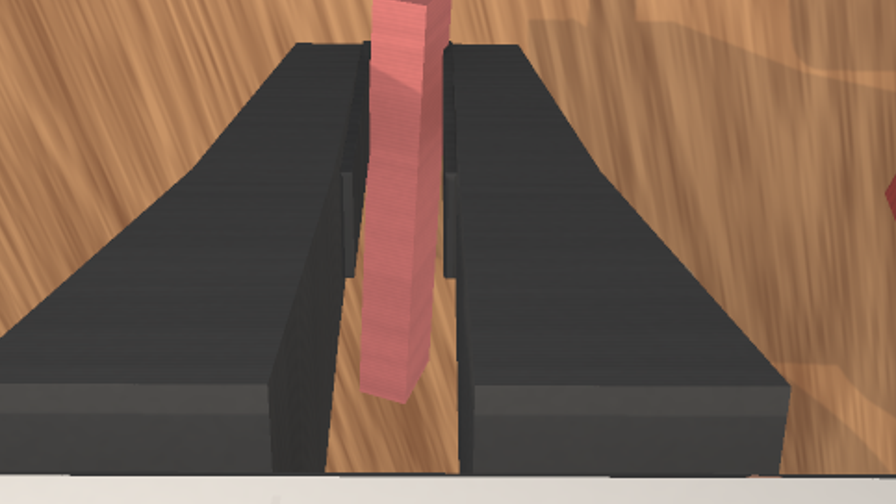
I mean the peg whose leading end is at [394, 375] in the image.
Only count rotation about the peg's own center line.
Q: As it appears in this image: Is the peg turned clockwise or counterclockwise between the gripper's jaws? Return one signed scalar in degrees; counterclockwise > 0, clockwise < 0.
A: -19
